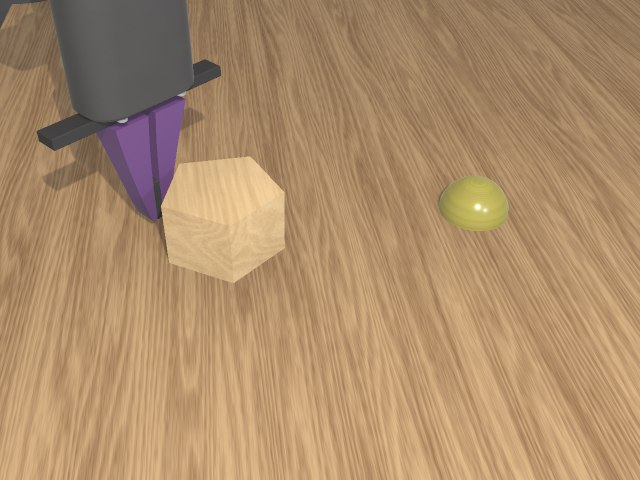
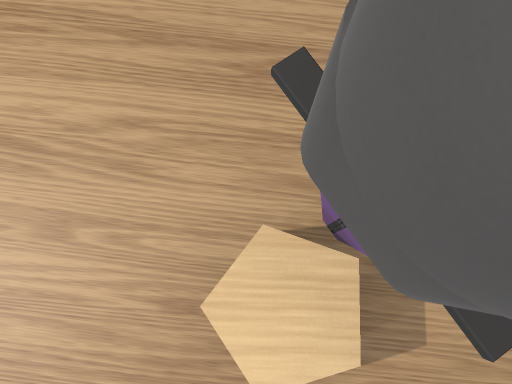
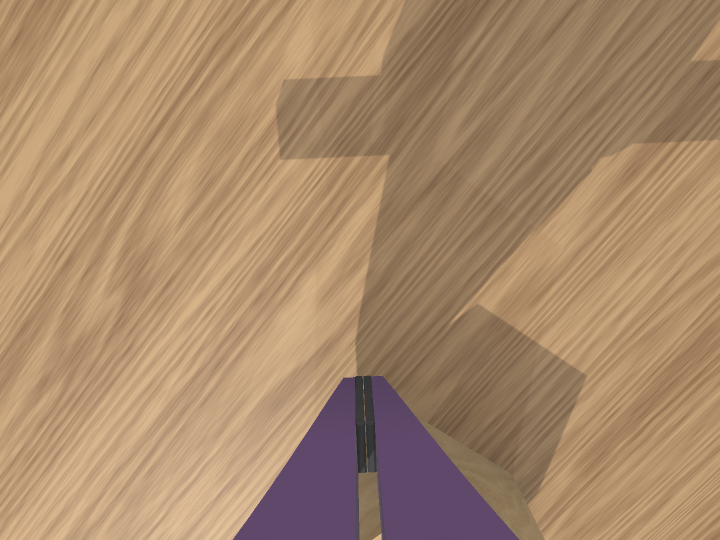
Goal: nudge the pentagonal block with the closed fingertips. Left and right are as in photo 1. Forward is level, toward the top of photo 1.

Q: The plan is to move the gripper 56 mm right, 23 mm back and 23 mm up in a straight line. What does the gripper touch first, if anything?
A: The pentagonal block
